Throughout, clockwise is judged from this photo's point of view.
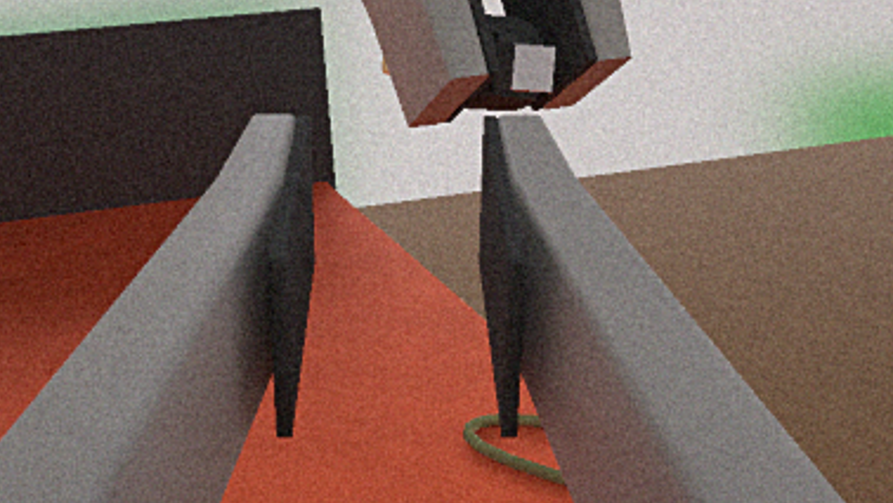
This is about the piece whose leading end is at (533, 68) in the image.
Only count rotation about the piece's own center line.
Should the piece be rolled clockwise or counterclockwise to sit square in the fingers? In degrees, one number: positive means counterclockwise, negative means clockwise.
10
